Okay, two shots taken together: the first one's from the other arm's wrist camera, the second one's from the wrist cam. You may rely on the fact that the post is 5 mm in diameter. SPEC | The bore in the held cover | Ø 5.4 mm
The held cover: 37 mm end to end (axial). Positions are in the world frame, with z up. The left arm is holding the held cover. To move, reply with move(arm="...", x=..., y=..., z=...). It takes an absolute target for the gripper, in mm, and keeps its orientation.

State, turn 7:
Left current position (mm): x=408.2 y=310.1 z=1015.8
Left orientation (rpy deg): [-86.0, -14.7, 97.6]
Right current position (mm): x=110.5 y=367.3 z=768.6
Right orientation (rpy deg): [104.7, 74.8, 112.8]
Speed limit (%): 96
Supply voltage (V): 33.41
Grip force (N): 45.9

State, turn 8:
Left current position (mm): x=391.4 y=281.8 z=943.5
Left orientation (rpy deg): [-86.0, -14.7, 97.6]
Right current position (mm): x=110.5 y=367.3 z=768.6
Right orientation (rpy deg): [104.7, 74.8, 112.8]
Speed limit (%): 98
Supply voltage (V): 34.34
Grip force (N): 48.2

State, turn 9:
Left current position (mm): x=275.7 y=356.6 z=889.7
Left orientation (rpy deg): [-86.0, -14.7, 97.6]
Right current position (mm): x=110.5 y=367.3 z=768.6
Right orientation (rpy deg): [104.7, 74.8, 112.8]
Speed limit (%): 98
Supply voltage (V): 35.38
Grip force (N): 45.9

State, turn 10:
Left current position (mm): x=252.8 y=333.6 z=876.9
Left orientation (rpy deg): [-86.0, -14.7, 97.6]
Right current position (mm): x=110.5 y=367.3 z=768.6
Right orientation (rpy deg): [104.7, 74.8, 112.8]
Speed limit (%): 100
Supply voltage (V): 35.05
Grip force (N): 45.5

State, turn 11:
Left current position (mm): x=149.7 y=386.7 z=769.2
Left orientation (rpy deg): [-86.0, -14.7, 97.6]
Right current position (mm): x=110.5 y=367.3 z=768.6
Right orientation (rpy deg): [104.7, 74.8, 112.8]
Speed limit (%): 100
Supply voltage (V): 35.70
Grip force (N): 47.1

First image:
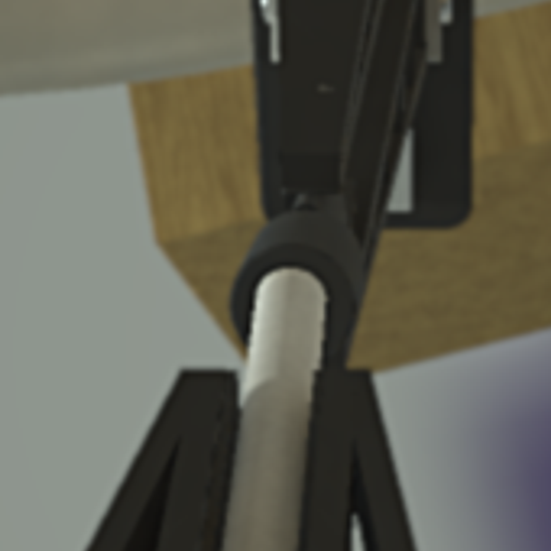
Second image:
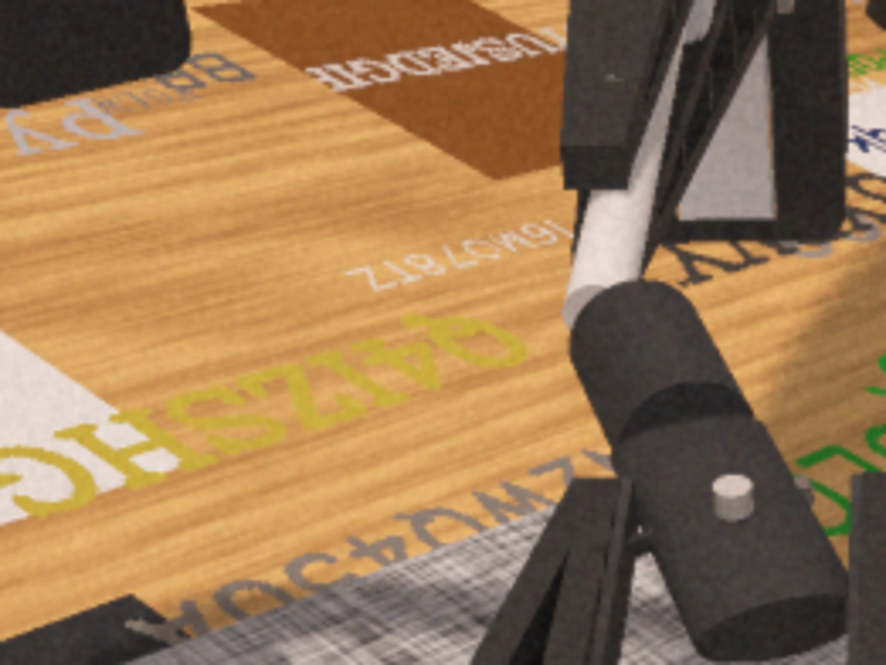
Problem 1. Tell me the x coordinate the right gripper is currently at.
110.5 mm
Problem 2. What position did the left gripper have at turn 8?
x=391.4 y=281.8 z=943.5
